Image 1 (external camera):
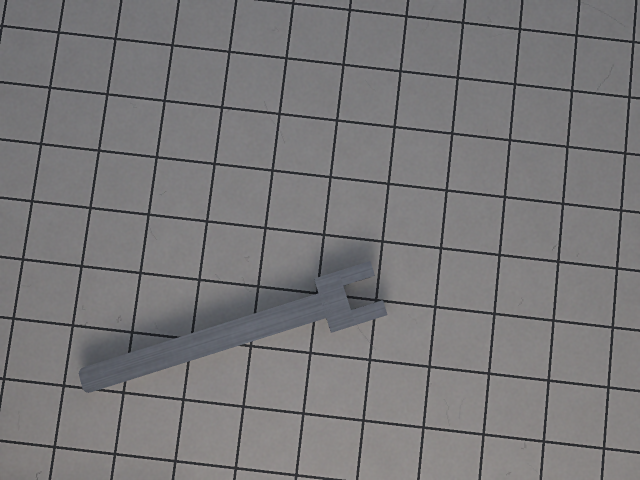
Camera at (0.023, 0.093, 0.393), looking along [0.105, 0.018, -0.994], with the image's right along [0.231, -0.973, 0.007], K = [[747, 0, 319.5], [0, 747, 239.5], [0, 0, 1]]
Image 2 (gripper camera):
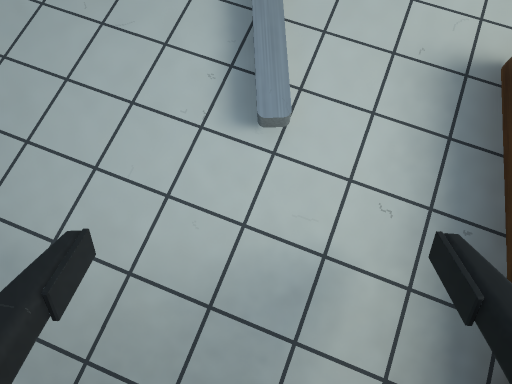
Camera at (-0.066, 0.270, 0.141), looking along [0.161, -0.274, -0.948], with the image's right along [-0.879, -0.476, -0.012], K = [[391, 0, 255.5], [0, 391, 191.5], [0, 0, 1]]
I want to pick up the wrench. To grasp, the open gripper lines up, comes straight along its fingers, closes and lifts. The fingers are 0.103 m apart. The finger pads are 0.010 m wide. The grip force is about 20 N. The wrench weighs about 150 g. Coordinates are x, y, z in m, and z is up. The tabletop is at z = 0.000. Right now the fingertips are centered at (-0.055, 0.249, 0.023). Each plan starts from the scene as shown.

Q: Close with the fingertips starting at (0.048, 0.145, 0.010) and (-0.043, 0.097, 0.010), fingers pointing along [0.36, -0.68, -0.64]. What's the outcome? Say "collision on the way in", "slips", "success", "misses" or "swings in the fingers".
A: success

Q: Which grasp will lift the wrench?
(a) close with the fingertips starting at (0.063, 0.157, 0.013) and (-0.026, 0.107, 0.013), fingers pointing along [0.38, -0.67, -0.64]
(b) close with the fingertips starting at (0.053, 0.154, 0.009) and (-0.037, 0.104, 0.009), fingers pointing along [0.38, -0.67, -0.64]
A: (b)

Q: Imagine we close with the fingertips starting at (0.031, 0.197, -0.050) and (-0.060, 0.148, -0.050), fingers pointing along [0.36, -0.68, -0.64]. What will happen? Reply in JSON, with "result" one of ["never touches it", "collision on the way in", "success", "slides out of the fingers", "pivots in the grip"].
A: {"result": "collision on the way in"}

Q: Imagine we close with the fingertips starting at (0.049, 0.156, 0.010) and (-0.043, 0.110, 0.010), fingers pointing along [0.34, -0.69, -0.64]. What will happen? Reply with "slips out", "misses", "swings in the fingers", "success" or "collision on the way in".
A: success
